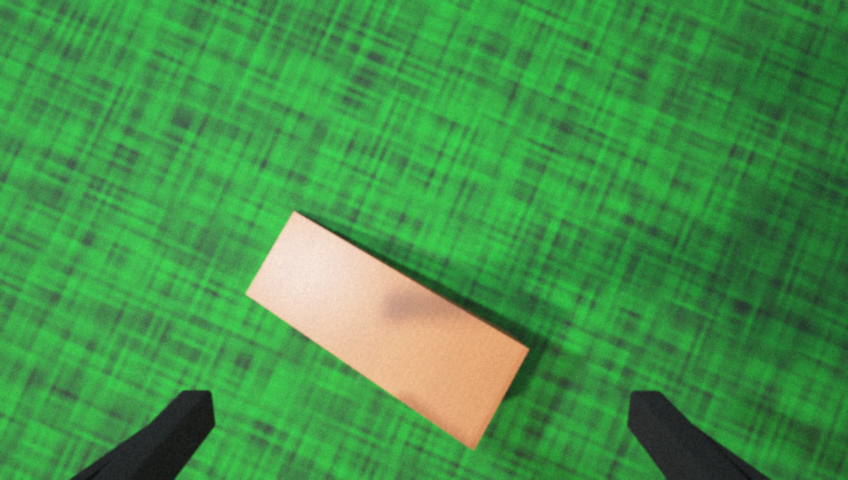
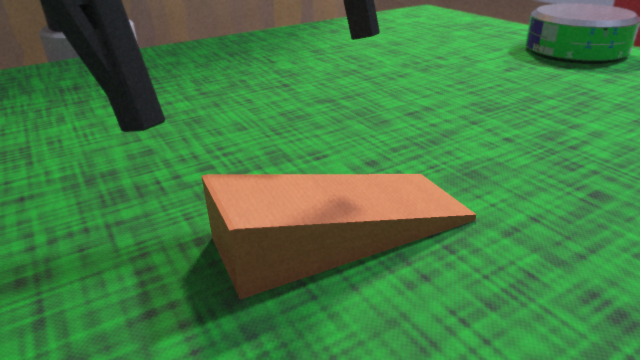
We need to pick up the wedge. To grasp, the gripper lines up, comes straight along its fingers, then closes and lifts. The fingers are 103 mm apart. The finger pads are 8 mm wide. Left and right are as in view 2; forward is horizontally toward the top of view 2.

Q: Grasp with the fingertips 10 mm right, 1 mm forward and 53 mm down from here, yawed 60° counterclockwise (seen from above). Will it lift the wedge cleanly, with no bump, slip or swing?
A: Yes.
